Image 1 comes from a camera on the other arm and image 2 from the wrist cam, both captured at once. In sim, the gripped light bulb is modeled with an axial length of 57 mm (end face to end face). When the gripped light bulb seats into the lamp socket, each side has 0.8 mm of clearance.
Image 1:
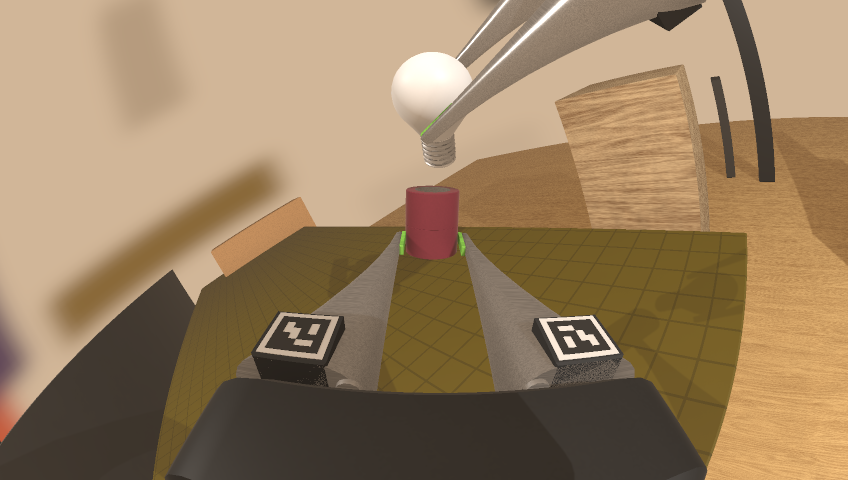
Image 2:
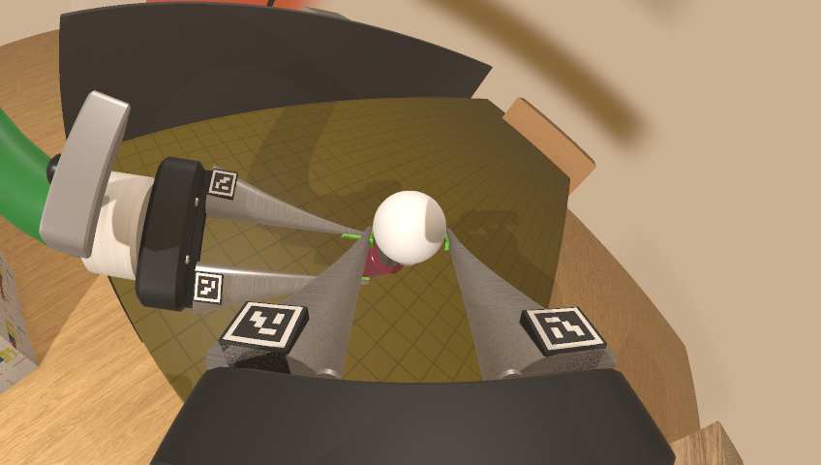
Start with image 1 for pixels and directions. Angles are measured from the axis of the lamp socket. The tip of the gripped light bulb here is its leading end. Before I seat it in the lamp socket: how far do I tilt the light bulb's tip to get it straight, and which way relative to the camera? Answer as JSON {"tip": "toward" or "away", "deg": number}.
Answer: {"tip": "toward", "deg": 34}
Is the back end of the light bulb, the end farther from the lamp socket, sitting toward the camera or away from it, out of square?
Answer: Toward the camera
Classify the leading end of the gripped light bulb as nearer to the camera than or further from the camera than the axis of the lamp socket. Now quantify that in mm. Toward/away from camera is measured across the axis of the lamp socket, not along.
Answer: further, 3.2 mm
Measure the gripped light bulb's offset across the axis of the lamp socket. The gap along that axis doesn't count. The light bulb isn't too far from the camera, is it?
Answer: Yes, it is.
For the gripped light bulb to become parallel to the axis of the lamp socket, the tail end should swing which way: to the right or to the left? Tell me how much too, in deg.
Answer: right, 6°
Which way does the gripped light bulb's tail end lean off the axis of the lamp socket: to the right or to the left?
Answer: left
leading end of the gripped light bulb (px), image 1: (439, 158)
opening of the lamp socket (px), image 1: (432, 189)
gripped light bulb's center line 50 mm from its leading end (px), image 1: (429, 69)
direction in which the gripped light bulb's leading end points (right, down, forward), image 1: [0.11, 0.62, 0.78]
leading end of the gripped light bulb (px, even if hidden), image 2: (407, 253)
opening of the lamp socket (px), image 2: (389, 252)
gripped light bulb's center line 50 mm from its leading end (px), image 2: (410, 217)
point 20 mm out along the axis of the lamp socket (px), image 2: (407, 245)
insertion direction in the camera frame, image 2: [-0.59, 0.25, 0.77]
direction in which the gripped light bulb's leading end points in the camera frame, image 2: [-0.04, 0.41, 0.91]
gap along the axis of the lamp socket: 15.7 mm
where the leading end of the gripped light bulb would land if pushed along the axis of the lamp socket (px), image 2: (393, 258)
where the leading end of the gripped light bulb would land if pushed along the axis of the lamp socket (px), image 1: (439, 188)
